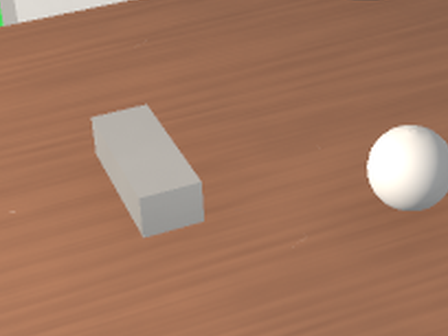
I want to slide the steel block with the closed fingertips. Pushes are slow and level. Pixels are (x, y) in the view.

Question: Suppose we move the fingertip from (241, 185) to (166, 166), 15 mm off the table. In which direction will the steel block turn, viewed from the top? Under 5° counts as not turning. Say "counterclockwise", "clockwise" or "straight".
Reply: clockwise
